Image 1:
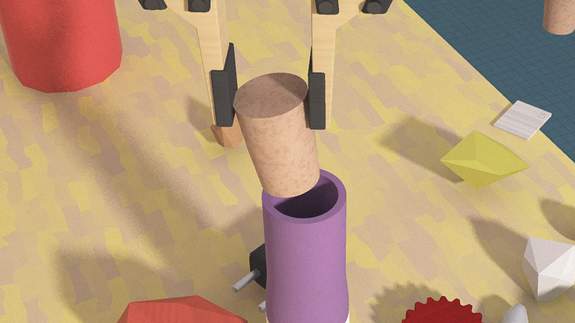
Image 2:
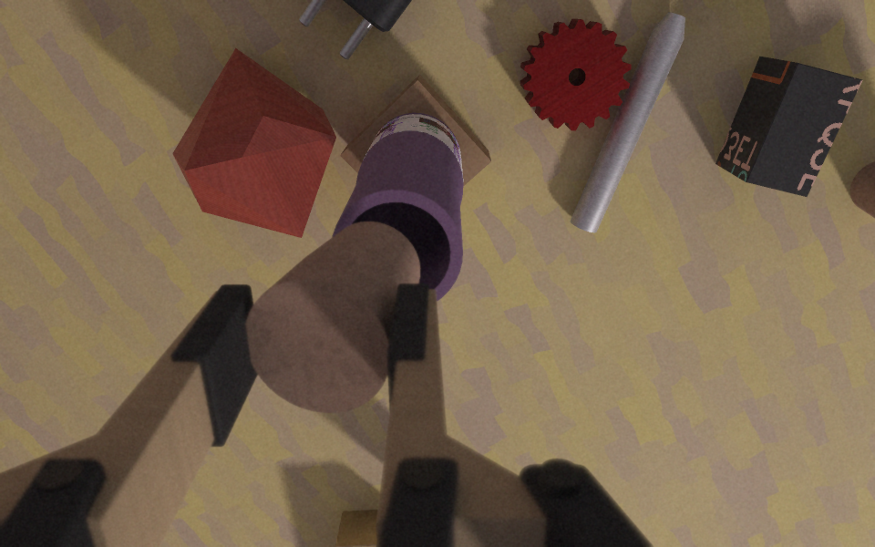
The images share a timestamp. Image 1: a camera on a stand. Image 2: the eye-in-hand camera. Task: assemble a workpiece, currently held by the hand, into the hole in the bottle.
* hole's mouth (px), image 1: (303, 194)
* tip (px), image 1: (290, 177)
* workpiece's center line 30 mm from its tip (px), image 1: (274, 114)
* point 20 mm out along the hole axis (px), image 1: (302, 154)
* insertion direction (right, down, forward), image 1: [0.03, 0.76, 0.65]
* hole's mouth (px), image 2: (396, 253)
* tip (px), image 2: (373, 267)
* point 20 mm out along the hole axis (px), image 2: (390, 287)
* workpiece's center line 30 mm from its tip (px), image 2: (332, 326)
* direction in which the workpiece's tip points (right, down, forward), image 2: [0.17, -0.37, 0.91]
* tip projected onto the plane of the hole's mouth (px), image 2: (376, 254)
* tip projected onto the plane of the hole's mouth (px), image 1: (291, 194)
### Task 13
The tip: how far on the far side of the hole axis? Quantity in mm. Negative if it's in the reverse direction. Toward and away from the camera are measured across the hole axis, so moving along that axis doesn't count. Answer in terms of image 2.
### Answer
1.3
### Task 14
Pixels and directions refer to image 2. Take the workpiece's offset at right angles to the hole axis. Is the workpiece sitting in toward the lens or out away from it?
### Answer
out
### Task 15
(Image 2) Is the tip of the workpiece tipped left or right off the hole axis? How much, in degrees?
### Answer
right, 9 degrees
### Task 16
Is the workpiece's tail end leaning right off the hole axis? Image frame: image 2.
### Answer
no
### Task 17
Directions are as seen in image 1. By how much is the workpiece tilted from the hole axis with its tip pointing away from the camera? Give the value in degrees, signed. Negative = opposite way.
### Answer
-1
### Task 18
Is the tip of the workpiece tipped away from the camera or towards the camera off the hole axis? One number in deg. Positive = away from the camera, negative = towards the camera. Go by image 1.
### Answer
-1
